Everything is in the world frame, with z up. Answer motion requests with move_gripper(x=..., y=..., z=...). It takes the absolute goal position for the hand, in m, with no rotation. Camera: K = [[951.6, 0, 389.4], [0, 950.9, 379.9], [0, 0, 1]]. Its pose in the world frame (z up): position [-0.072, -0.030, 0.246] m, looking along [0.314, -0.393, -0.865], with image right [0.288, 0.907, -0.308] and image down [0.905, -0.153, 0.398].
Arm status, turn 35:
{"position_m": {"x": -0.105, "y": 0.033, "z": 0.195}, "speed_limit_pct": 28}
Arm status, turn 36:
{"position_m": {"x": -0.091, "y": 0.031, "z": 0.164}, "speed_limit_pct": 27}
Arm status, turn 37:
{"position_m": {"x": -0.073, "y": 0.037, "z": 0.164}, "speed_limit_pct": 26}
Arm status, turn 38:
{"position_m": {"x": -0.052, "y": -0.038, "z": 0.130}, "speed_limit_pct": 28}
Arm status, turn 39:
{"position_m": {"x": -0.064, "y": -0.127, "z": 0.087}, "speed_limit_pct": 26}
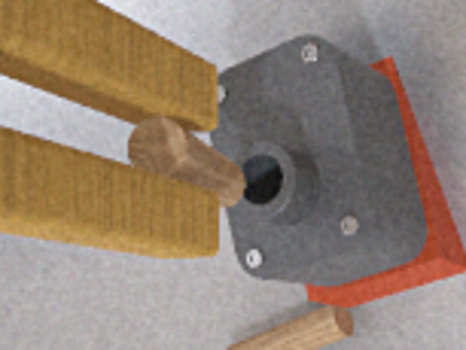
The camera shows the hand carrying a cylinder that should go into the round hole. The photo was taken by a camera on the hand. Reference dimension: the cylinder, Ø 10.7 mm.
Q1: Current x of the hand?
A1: -0.064

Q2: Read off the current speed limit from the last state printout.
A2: 26%

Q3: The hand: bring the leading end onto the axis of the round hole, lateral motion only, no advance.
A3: move_gripper(x=-0.066, y=-0.123, z=0.086)

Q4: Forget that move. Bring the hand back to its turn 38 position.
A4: move_gripper(x=-0.052, y=-0.038, z=0.130)
